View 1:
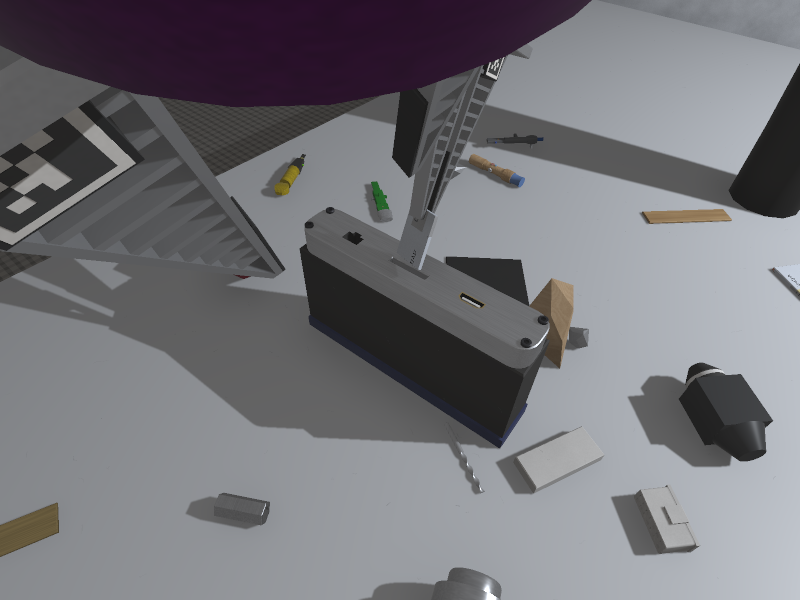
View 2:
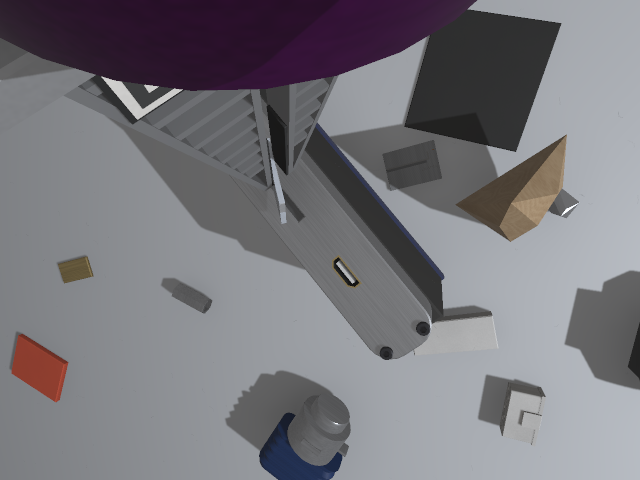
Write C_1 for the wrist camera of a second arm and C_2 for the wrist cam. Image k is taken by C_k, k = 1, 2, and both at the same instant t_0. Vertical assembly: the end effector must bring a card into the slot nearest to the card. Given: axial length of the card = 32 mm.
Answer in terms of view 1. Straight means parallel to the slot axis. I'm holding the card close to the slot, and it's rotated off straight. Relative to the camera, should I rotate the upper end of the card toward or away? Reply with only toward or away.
toward
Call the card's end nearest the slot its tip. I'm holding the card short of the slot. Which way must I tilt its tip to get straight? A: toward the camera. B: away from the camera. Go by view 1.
B
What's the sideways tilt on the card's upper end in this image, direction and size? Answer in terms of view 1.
Right, 14°
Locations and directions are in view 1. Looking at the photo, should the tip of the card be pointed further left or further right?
It should be pointed further right.
